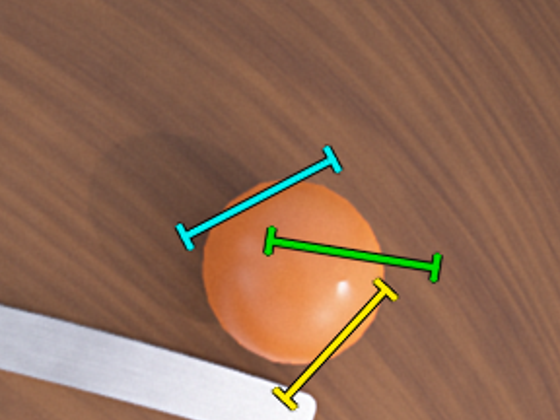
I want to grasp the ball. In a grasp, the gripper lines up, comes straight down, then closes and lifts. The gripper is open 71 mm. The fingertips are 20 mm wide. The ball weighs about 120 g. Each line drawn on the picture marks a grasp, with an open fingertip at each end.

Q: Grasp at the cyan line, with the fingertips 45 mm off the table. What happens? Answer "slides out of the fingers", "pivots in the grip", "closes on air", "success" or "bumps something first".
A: slides out of the fingers
